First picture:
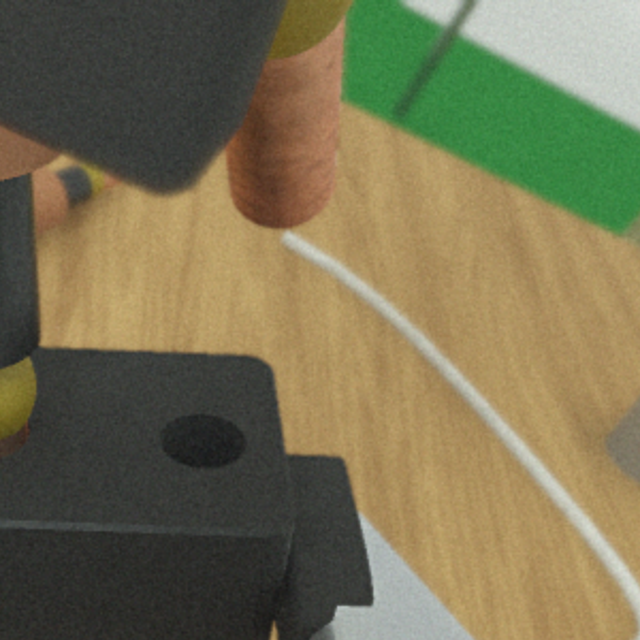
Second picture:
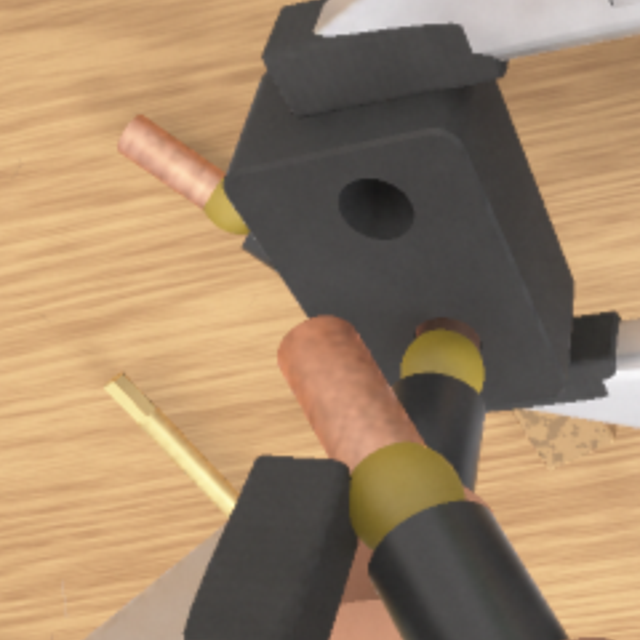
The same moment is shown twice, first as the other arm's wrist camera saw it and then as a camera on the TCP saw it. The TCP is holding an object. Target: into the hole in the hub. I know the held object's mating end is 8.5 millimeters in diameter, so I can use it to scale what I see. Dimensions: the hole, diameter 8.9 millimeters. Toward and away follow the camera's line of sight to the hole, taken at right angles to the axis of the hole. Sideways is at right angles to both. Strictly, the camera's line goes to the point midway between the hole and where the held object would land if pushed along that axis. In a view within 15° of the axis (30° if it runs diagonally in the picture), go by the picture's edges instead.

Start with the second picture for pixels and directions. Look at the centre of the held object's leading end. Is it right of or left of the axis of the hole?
left
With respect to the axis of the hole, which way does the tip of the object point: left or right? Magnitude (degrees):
31° left
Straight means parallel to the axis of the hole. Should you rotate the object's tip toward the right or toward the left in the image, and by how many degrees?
Toward the right, 31°
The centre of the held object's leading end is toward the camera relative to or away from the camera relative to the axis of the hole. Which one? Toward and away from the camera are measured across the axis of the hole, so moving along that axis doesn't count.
toward
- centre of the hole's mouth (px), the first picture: (203, 440)
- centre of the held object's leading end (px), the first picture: (282, 185)
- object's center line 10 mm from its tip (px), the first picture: (279, 96)
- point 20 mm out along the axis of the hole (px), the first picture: (220, 259)
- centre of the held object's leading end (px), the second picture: (316, 347)
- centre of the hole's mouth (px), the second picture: (376, 209)
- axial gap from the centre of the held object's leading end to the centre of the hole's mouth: 26.7 mm
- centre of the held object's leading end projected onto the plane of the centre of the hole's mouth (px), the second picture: (360, 179)
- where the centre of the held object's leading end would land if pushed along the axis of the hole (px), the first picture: (246, 442)
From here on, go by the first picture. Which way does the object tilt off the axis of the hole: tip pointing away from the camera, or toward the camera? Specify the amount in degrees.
31° away
